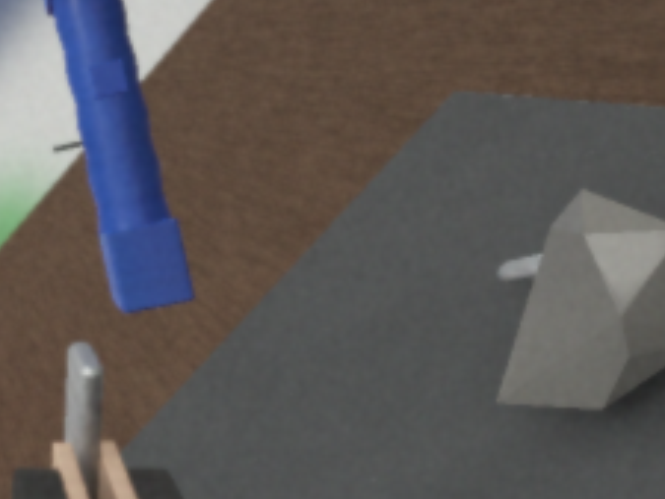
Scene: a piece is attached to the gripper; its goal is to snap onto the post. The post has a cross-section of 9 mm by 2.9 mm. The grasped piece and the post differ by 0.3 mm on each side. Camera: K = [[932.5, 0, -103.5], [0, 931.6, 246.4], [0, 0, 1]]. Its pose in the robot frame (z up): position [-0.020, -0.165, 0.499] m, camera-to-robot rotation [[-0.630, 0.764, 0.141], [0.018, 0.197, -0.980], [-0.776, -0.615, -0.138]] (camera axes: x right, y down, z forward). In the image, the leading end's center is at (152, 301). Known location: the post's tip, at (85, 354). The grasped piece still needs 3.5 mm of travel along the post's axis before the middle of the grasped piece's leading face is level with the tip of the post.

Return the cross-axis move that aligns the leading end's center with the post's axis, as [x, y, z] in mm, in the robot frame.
[6.7, 8.1, 7.1]
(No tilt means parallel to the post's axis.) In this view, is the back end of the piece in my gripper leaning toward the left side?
Yes
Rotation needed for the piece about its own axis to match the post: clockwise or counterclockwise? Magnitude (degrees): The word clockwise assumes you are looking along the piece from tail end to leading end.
Counterclockwise, 6°
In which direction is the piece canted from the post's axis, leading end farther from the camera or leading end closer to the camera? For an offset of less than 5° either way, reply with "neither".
Closer
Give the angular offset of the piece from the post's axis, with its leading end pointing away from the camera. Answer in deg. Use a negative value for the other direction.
-12
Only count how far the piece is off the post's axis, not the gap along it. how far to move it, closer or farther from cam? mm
closer, 10.4 mm
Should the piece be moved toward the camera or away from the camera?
toward the camera
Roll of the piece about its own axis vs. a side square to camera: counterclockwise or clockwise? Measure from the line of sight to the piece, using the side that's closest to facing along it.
Counterclockwise
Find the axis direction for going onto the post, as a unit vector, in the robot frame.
[0.76, -0.07, -0.64]
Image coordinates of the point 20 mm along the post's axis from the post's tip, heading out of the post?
(93, 182)
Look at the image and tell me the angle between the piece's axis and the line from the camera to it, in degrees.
83°
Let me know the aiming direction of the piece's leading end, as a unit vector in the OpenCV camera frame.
[0.22, 0.98, 0.01]
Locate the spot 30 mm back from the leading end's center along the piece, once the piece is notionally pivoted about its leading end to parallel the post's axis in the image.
(167, 49)
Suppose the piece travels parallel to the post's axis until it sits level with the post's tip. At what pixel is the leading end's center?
(150, 328)
